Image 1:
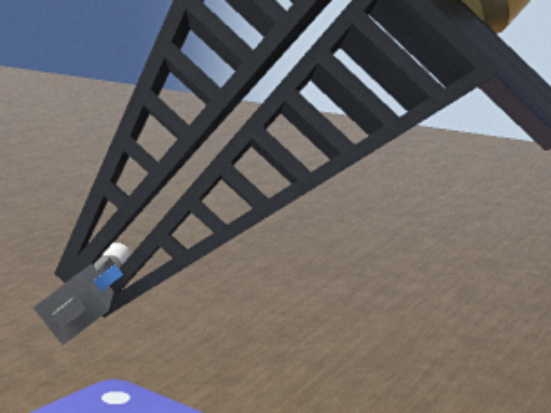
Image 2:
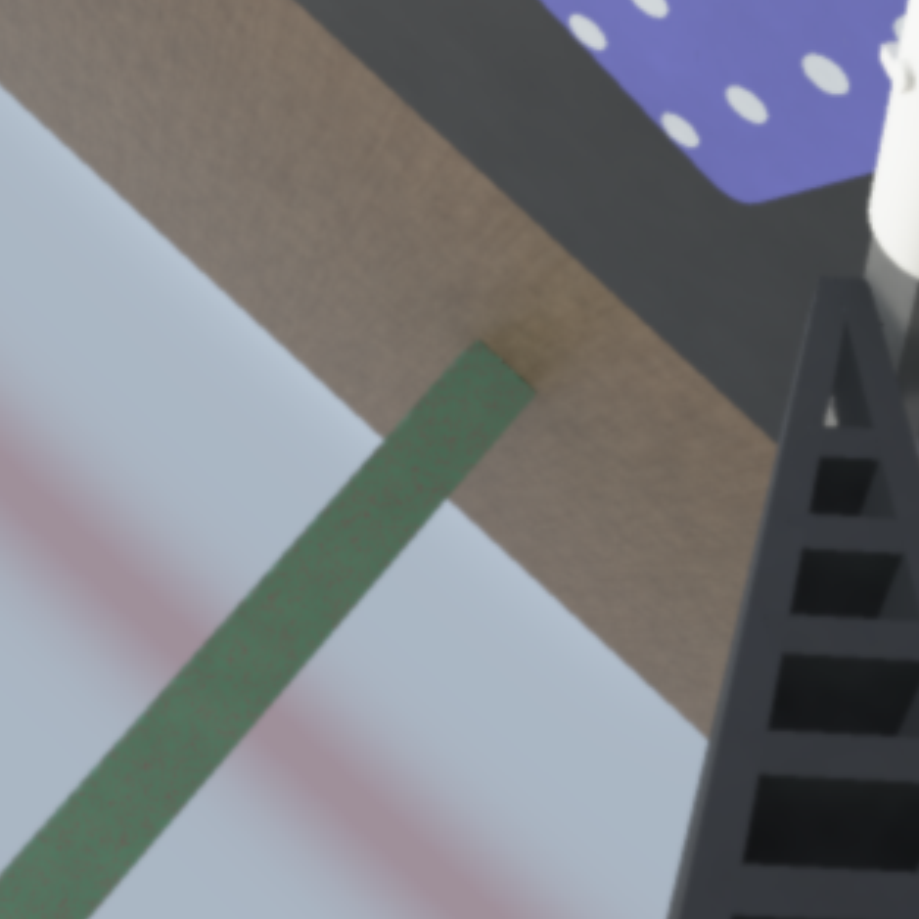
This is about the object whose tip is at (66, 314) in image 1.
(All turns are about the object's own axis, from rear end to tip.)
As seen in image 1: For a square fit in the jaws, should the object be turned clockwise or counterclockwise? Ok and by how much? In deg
Counterclockwise, 11 degrees
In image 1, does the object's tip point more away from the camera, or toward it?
Toward
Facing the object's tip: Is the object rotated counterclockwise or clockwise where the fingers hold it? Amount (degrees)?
Clockwise, 11 degrees
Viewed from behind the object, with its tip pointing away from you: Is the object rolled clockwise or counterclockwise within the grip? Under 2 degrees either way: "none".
Counterclockwise
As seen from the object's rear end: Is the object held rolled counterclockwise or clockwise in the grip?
Counterclockwise
